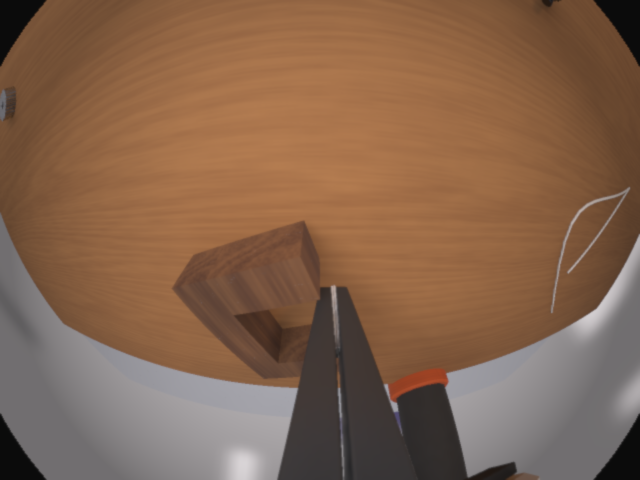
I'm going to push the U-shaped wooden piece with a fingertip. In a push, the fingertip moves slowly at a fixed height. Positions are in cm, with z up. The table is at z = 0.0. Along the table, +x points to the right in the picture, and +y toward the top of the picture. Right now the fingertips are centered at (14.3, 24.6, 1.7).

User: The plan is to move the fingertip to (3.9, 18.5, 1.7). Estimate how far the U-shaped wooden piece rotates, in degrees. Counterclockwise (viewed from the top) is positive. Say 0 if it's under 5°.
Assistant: 22
